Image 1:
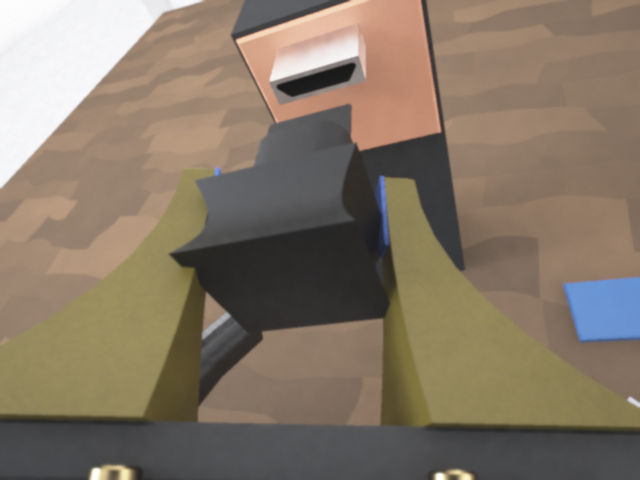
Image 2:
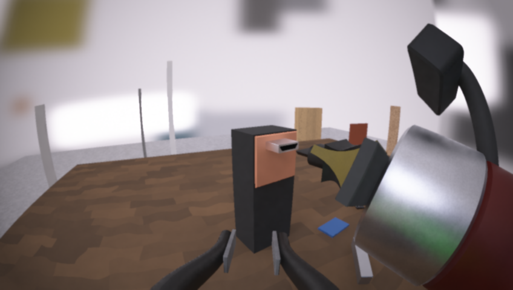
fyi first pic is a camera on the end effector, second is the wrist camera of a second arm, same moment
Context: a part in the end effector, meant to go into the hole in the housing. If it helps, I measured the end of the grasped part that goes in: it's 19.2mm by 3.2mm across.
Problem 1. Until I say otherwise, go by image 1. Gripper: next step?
It's lined up and straight, so push it straight in.
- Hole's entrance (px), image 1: (316, 81)
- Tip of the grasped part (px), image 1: (311, 119)
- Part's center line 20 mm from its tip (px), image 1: (303, 182)
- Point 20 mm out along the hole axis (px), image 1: (310, 132)
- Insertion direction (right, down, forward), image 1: [0.06, -0.78, 0.63]
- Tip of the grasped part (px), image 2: (303, 150)
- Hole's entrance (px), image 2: (289, 147)
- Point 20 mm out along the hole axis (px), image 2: (307, 152)
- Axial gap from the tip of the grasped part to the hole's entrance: 16 mm
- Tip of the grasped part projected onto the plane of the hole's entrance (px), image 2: (289, 146)
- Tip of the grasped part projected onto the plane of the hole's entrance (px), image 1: (316, 79)
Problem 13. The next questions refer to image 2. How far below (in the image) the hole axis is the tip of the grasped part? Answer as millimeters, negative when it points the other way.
0
